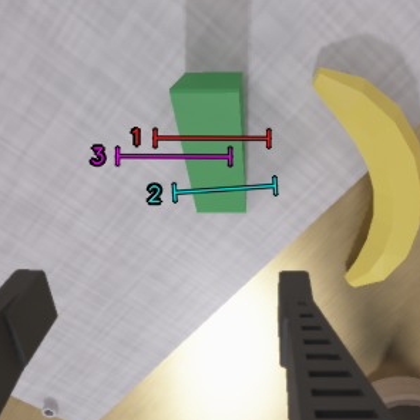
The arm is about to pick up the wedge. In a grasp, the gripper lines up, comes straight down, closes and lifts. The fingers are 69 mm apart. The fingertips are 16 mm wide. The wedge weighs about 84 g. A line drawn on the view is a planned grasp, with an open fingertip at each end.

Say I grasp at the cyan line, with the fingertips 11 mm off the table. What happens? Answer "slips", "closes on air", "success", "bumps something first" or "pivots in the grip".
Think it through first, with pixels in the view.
Open fingertips: (174, 192) and (275, 185)
Way in: clear.
The fingers overlap it by 7 mm from their tips.
Width at the pads: 35 mm
Once gripped, the pads press on it head-on.
Weight: about 84 g
Center of mass: (214, 134), 40 mm horizontally from the middle of where it's gripped
The pads can hold that.
Answer: success
